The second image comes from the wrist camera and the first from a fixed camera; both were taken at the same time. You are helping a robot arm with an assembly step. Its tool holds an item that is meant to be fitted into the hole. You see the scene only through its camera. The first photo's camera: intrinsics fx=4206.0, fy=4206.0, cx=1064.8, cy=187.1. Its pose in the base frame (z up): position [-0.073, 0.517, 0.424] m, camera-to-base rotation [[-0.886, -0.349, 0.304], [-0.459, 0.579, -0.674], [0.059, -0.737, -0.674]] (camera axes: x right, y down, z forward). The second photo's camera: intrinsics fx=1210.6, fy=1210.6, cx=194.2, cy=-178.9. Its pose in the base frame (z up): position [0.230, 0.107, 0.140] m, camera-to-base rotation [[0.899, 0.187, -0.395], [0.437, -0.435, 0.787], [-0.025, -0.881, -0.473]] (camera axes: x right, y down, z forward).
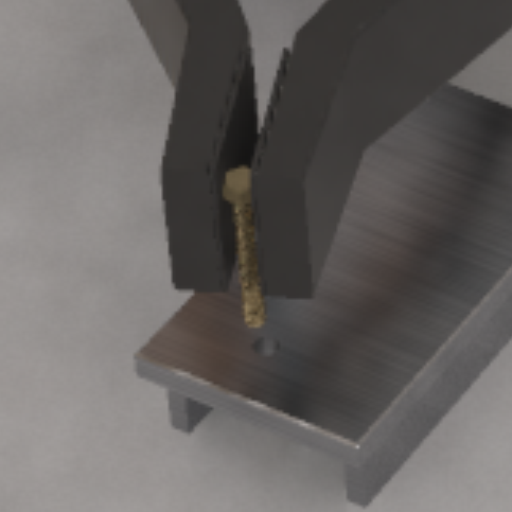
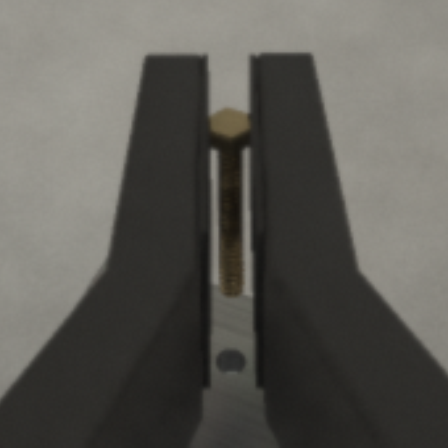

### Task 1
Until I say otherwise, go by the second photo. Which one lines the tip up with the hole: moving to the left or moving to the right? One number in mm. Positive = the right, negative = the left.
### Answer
-0.3

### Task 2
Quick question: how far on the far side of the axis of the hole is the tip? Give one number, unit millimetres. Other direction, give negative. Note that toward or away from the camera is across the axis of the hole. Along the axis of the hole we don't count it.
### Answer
+3.5

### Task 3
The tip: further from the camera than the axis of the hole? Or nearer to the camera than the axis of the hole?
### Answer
Further

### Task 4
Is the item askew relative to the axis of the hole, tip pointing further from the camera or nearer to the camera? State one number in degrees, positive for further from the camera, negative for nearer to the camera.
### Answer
0
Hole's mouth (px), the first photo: (266, 345)
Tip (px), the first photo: (255, 320)
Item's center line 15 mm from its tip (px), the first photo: (247, 238)
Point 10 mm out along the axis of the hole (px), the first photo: (261, 292)
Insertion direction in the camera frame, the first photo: [-0.06, 0.74, 0.67]
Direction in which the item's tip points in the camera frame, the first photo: [-0.06, 0.74, 0.67]
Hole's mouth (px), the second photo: (230, 361)
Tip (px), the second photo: (231, 288)
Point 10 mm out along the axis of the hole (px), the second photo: (229, 302)
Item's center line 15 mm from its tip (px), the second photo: (230, 194)
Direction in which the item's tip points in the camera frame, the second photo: [0.02, 0.88, 0.47]
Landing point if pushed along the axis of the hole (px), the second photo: (232, 336)
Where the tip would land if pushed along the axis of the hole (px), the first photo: (259, 363)

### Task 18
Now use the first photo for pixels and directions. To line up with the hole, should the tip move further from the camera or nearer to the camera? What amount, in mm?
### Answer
3.3 mm further

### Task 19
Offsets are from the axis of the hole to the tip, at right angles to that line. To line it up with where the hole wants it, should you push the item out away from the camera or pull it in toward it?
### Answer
Push out
